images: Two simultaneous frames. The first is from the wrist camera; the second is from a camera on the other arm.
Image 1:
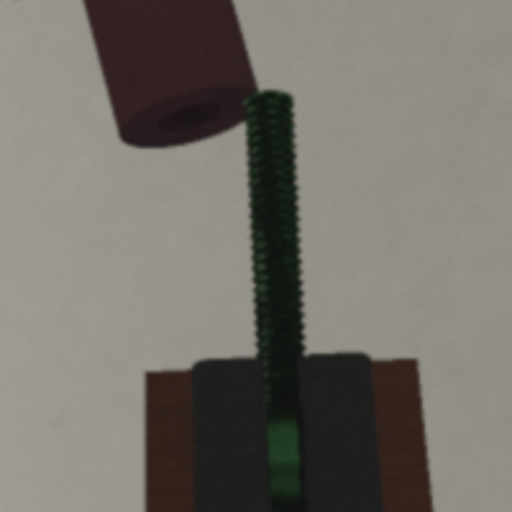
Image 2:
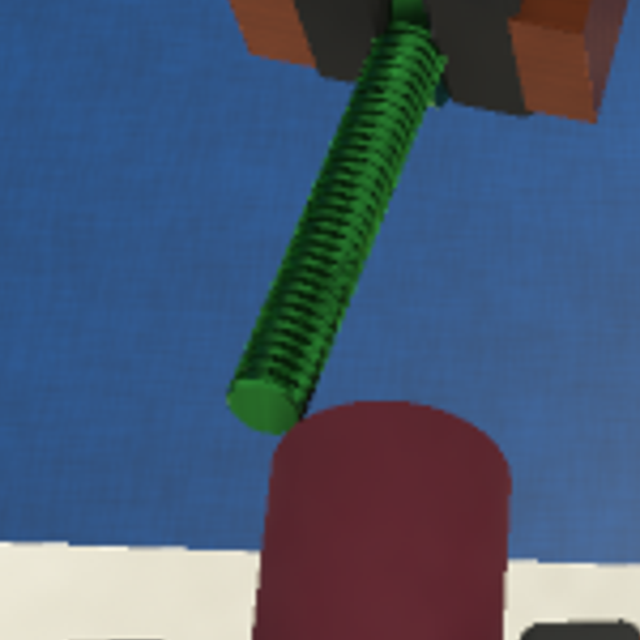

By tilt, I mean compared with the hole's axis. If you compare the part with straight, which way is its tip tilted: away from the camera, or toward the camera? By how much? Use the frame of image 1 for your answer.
Away from the camera, 1.5 degrees
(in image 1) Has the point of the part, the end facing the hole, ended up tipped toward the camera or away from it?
Away from it
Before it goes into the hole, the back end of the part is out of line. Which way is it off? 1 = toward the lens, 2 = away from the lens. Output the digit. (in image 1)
1
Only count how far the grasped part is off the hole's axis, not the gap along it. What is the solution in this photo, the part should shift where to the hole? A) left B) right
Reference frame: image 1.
A
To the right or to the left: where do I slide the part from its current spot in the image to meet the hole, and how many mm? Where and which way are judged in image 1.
To the left, 6.3 mm
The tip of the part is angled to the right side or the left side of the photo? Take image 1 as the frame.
It is angled to the right side.
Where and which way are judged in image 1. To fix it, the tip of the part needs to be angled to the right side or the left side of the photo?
It needs to be angled to the left side.
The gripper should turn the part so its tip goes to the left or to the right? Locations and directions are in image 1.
So the tip goes to the left.
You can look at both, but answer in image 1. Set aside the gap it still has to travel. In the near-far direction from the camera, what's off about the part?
It's too near the camera.
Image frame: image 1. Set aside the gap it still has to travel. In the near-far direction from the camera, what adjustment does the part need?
Move it farther from the camera.
